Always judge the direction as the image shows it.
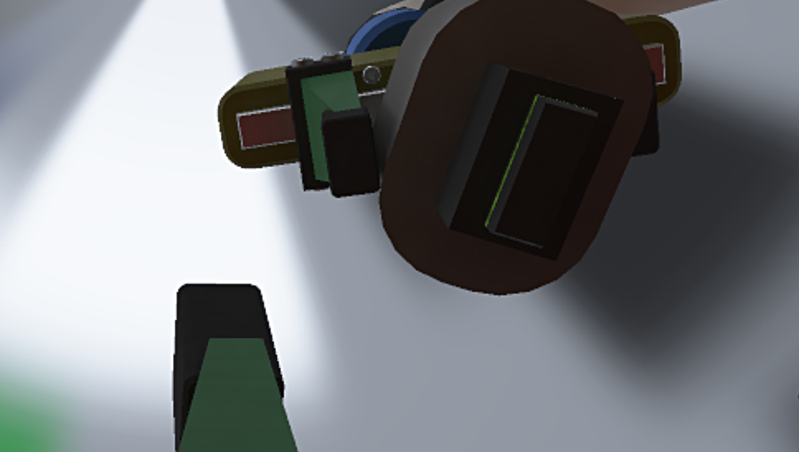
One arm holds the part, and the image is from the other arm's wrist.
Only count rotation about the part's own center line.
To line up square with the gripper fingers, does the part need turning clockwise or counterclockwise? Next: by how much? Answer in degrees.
counterclockwise, 26 deg
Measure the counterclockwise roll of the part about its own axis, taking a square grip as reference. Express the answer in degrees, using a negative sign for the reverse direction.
-26
